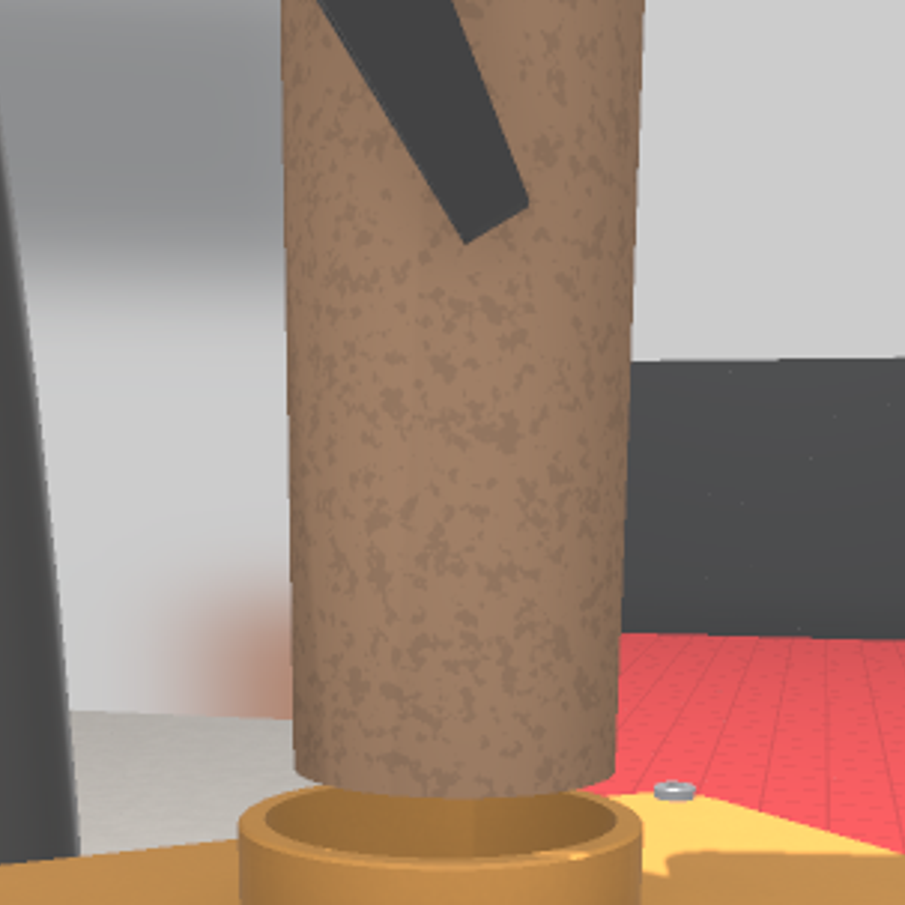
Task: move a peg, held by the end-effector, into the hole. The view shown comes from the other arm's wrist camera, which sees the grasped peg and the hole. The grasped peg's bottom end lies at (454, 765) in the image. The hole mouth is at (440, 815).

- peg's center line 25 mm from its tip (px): (457, 503)

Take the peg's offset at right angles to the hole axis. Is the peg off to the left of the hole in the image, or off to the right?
It's off to the right.

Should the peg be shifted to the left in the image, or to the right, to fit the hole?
It should be shifted to the left.
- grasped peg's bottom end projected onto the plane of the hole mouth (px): (454, 815)
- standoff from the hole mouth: 5.0 mm
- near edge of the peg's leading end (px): (455, 798)
